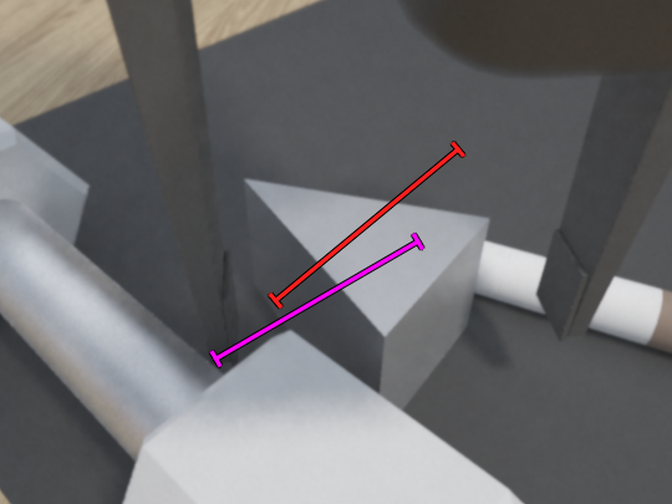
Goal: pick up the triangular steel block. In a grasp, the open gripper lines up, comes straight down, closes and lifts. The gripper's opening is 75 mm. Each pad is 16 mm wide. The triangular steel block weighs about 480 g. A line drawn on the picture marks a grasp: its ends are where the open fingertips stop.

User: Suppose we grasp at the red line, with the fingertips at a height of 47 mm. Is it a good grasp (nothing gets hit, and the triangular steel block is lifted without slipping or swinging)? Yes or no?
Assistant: No
